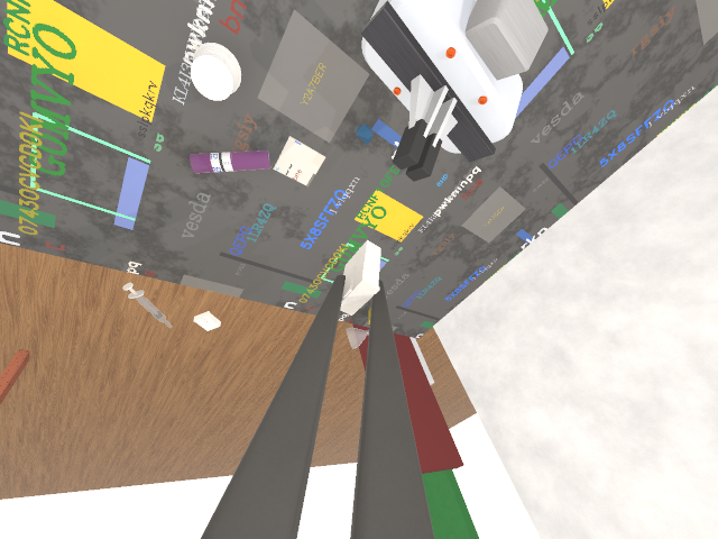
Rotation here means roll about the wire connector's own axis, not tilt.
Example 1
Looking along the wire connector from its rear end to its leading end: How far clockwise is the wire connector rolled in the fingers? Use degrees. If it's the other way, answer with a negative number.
28
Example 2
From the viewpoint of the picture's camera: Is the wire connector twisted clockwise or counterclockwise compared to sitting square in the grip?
clockwise
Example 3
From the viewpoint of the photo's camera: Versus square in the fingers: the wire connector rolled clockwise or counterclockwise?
clockwise
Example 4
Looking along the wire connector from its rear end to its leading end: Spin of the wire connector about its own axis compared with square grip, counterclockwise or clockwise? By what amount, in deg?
clockwise, 28°
